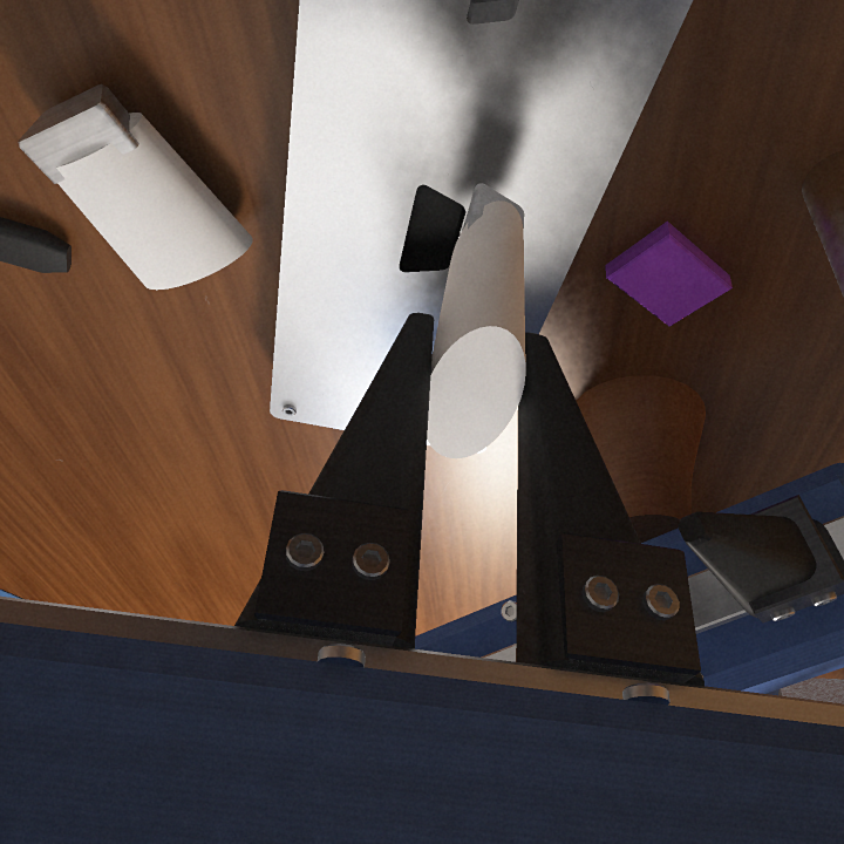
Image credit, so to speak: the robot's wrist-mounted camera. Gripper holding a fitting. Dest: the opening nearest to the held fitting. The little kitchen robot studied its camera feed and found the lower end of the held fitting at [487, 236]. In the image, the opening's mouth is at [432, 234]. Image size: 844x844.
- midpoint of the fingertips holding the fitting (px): [476, 330]
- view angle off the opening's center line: 40°
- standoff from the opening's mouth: 12.7 mm
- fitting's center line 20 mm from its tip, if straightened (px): [484, 310]
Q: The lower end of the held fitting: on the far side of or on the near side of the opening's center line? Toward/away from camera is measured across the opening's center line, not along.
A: near side
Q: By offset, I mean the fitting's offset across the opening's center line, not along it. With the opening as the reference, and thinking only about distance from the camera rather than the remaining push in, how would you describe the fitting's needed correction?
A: Further from the camera
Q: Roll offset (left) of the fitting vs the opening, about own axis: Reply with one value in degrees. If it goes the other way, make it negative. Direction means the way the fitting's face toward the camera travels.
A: 0
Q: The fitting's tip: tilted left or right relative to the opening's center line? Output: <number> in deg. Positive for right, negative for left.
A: 2
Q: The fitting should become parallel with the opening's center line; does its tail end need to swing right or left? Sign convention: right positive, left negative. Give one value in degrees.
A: 2
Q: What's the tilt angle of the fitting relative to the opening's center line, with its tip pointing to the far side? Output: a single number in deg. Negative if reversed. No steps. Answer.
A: 3
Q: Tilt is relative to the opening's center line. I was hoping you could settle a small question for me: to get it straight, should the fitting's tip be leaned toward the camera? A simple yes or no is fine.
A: Yes
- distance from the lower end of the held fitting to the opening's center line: 15.7 mm
